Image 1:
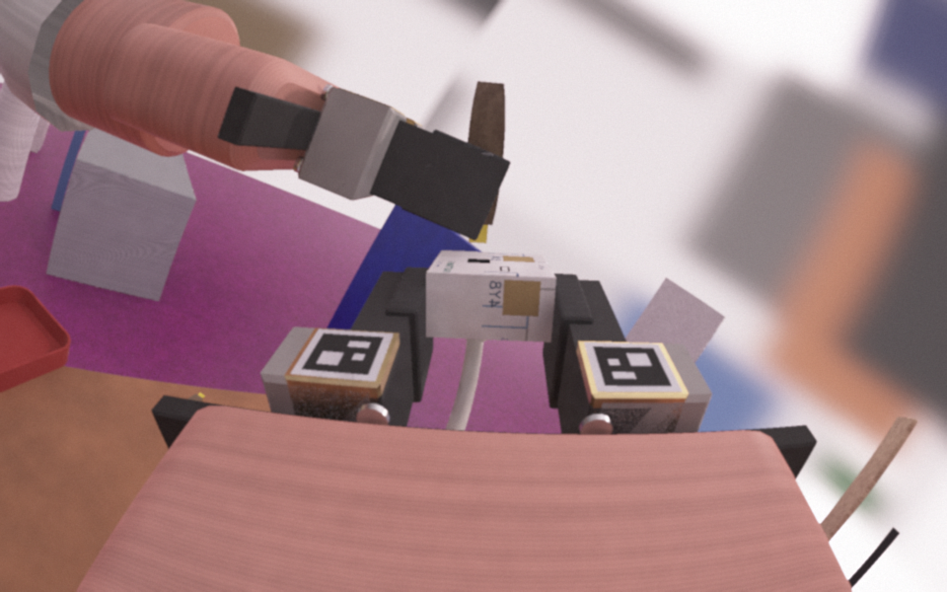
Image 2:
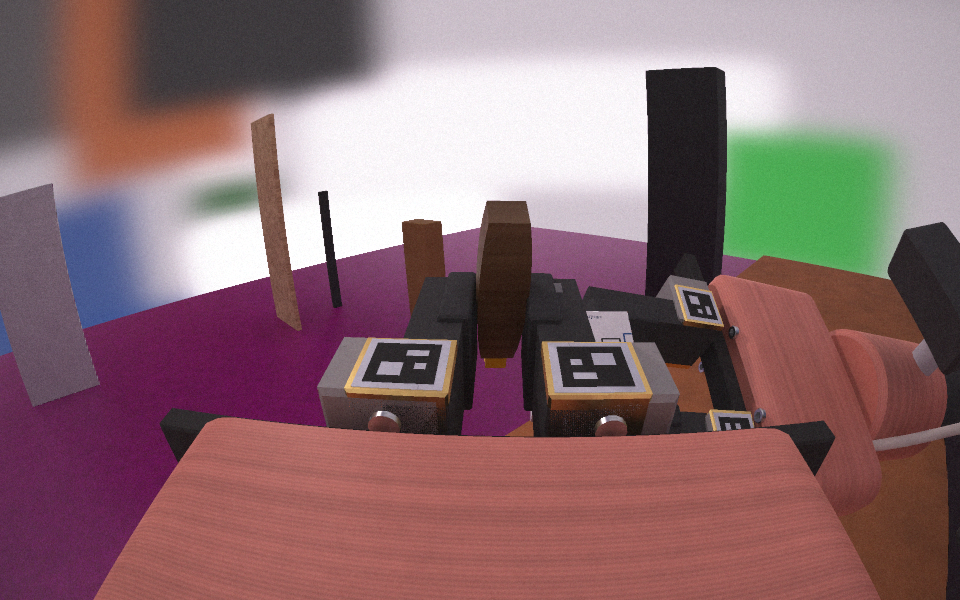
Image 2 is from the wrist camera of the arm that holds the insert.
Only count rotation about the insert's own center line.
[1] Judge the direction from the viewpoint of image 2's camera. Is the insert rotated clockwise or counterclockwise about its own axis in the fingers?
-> Counterclockwise
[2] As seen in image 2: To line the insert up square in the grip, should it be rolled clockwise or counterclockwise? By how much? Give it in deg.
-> Clockwise, 5 degrees
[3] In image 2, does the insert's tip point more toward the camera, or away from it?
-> Away
